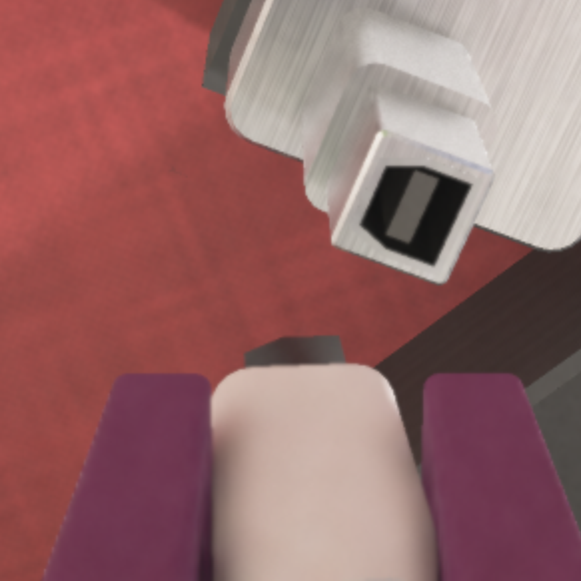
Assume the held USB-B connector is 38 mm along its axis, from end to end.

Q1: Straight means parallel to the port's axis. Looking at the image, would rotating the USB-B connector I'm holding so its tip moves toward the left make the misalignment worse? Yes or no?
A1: Yes
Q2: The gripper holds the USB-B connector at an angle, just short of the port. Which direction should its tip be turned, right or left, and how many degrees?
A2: Right, 4 degrees
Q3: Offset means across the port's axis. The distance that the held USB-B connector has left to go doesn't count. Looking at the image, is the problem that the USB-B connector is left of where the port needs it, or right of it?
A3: It's left of it.
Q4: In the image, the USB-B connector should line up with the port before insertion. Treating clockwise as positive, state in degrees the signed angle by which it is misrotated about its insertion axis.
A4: -22°
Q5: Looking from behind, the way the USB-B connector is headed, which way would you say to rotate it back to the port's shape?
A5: Clockwise.
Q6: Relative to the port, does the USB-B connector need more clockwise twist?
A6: Yes.
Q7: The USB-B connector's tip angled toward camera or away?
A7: away
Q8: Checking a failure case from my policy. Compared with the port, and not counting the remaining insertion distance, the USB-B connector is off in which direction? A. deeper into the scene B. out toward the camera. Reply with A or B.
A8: A
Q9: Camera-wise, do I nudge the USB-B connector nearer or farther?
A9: nearer
